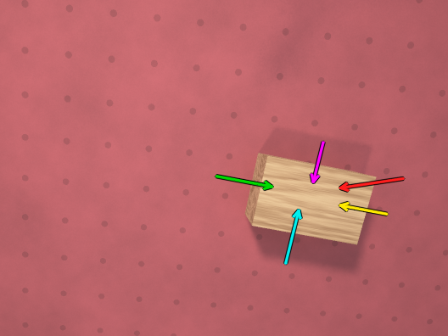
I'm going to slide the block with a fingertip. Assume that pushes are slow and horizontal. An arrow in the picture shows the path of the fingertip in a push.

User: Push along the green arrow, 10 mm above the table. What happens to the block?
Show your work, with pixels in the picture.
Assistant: The push goes from (216, 176) to (271, 186).
In the picture, it goes mostly right.
The center of mass is at (305, 196). Projected to the push's height, it's at (301, 194).
The push's line passes through the center of mass.
Pushing right, through the center of mass, slides it with almost no turn.
Answer: It slides along with almost no turn.
